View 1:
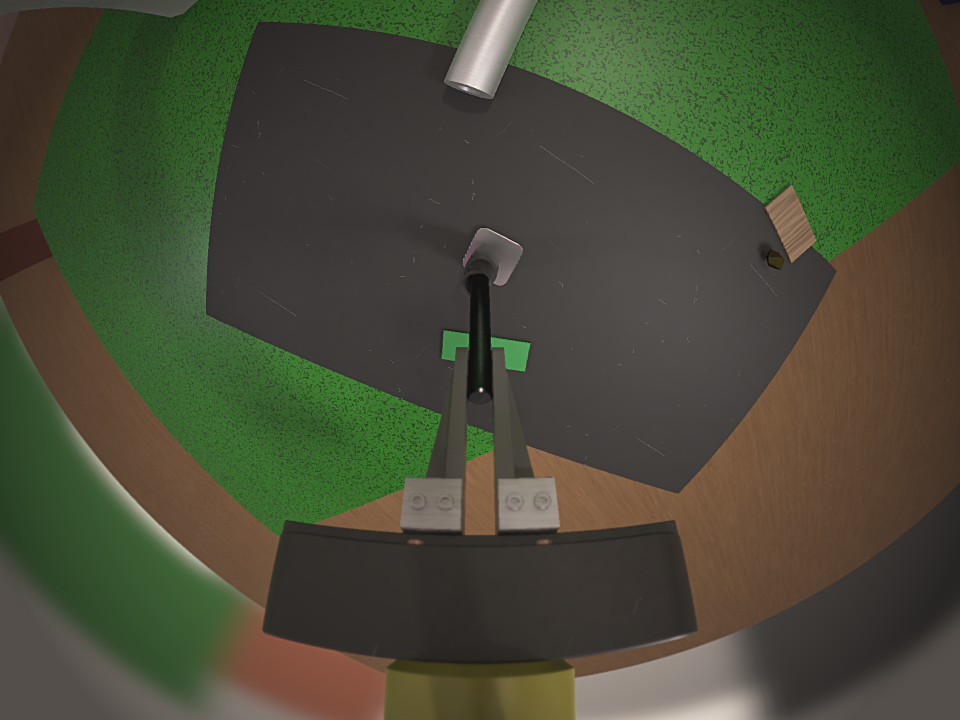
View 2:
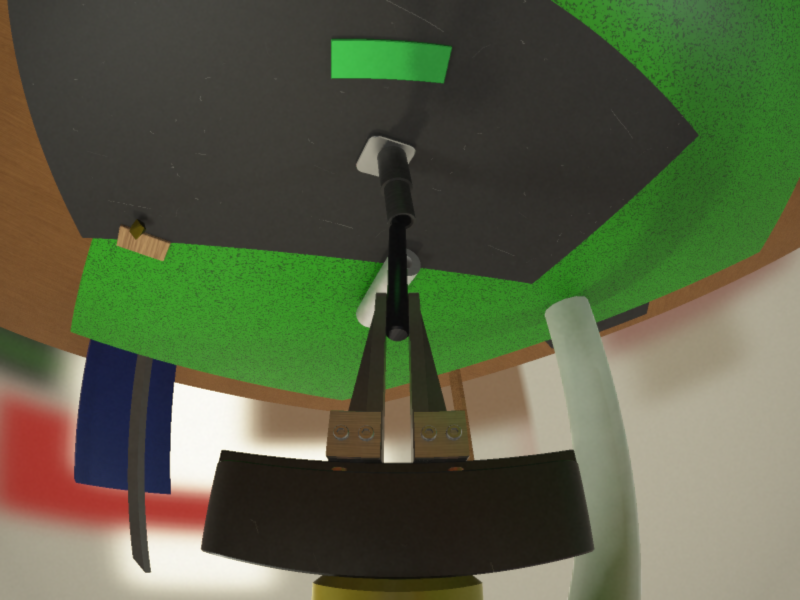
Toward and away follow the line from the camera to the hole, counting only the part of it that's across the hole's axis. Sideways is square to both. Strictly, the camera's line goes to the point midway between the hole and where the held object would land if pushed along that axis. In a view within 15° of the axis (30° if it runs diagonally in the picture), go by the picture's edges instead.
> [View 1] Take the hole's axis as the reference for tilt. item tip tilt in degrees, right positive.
-11
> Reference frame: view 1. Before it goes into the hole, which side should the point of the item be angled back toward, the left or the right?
It should be angled back toward the right.
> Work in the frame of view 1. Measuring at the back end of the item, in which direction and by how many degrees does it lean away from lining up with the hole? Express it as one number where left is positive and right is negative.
-11°
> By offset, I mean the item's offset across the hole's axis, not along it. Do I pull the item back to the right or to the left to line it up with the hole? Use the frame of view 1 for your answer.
left
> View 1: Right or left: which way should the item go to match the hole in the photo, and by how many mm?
Left, 1.4 mm
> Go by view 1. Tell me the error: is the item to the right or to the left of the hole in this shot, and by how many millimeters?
To the right, 1.4 millimeters
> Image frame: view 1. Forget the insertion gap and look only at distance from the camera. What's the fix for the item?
Move it away from the camera.
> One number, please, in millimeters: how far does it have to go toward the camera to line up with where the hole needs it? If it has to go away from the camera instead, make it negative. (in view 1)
-4.3 mm
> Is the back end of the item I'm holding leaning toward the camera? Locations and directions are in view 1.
No.
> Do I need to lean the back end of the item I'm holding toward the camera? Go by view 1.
Yes.
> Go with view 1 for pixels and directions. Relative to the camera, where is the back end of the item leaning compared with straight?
Away from the camera
